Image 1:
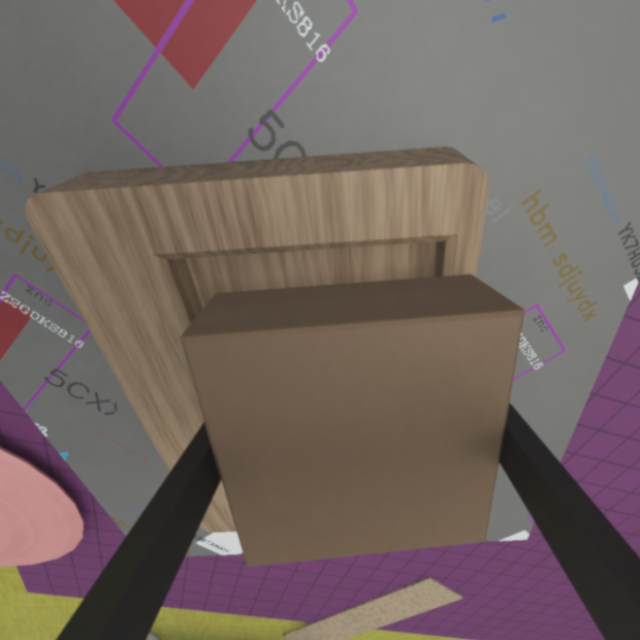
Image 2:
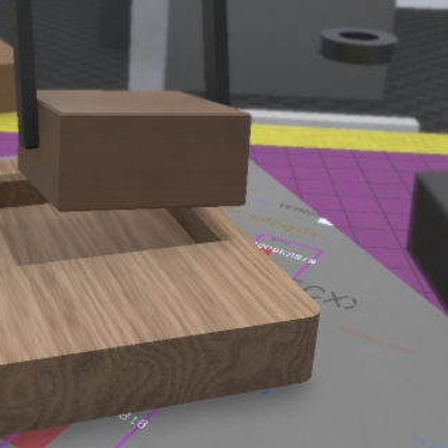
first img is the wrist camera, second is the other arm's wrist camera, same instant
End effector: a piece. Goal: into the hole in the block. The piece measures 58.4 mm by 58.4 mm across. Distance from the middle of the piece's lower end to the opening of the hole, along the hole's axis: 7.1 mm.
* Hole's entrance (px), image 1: [320, 368]
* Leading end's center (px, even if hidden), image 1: [351, 393]
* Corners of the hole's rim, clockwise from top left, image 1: [164, 262], [447, 244], [428, 441], [235, 452]
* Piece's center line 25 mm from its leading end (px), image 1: [361, 451]
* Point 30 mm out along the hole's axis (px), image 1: [315, 450]
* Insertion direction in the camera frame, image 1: [-0.02, -0.65, 0.76]
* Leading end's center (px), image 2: [123, 187]
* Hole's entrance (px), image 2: [95, 206]
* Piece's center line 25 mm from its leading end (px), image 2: [126, 111]
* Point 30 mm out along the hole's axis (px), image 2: [97, 119]
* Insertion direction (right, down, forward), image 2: [-0.02, 0.93, 0.36]
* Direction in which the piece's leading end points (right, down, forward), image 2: [-0.04, 0.98, 0.18]
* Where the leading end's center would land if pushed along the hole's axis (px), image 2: [122, 207]
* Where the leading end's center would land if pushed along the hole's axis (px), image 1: [351, 376]
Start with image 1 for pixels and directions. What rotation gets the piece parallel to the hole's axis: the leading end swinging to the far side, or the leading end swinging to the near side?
Near side
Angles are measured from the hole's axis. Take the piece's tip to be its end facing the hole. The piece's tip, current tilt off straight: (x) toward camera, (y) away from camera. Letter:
y
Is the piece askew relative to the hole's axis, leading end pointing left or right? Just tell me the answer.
Left
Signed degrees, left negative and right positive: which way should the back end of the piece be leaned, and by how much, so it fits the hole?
-3.1°
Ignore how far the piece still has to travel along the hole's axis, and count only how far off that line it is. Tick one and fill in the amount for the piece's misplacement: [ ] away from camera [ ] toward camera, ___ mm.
Away from camera, 2.7 mm
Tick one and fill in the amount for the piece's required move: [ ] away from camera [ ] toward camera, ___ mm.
Toward camera, 2.7 mm
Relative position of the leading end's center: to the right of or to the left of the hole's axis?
Right
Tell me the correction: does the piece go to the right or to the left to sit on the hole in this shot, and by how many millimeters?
To the left, 8.6 millimeters
